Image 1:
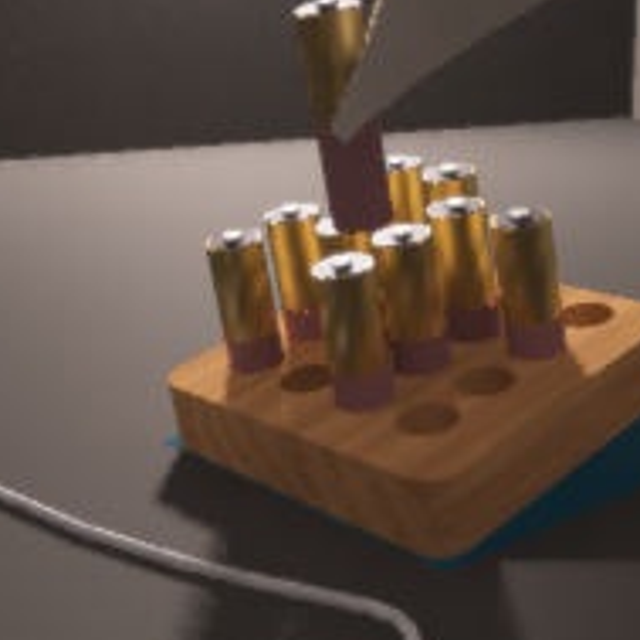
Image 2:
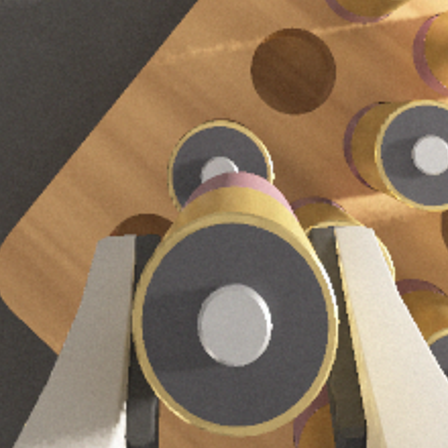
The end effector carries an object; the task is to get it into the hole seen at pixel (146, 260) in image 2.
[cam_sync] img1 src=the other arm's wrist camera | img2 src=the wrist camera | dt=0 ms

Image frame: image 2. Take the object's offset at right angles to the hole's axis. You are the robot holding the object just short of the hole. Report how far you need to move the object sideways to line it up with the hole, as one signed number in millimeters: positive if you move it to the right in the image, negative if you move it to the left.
-14.7 mm

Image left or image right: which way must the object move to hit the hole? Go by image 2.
Image left

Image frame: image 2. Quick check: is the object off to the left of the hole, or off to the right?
It's off to the right.

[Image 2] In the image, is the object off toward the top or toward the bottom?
Top

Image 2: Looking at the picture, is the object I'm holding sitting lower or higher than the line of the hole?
higher

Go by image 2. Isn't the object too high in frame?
Yes
